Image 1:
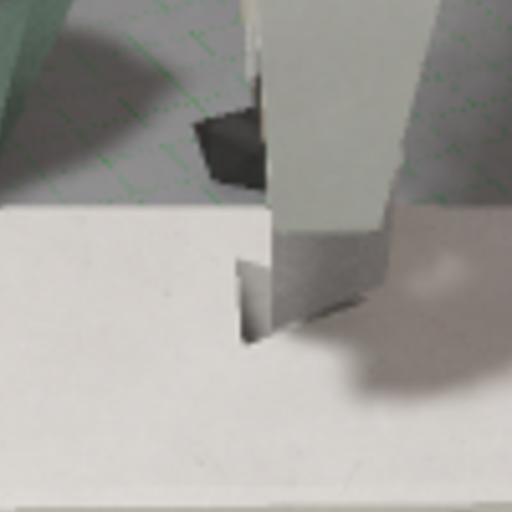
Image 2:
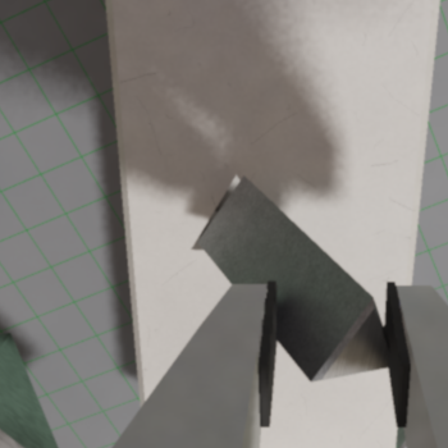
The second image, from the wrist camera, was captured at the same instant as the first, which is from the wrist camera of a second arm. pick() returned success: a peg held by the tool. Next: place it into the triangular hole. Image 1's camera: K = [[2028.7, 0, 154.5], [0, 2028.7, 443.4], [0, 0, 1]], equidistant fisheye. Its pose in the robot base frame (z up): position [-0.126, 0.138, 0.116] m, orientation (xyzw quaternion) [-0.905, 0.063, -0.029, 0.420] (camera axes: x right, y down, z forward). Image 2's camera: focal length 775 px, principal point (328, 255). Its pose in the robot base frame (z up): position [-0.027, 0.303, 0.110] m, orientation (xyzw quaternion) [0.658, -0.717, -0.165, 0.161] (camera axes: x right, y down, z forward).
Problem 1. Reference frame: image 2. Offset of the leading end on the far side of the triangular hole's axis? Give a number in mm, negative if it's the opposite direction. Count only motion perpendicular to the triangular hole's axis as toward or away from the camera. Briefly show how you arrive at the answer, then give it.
Image 2: leading end at (236, 217), triangular hole at (237, 226)
Image 1: leading end at (312, 279), triangular hole at (282, 300)
Let g be the gap along the axis, d the offset away from image 2's camera, and s the offset to the right in image 2
s ≈ -0.5 mm
In image 2 it looks -1.6 mm out along the axis: 0.43 g + 0.9 d = -1.6
In image 1 it looks 2.5 mm out along the axis: 0.81 g + 0.07 d - 0.58 s = 2.5
Solving: g = 3.0 mm, d = -3.2 mm
Answer: -3.2
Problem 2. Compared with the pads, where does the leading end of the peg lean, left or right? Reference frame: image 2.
left
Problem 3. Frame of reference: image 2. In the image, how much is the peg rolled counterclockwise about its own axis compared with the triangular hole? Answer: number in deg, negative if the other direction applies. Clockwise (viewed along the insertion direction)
-8
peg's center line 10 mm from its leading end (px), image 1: (314, 240)
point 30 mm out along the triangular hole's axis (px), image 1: (293, 74)
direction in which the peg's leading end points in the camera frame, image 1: [0.05, 0.36, 0.93]
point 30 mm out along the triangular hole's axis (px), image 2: (218, 309)
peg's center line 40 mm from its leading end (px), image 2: (348, 335)
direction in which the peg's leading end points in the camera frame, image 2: [-0.49, -0.46, 0.74]
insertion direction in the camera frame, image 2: [-0.01, -0.45, 0.89]
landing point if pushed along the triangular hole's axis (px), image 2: (237, 210)
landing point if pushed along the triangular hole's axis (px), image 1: (311, 301)
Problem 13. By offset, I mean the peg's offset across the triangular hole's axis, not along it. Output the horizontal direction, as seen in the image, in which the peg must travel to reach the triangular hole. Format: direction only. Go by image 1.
left
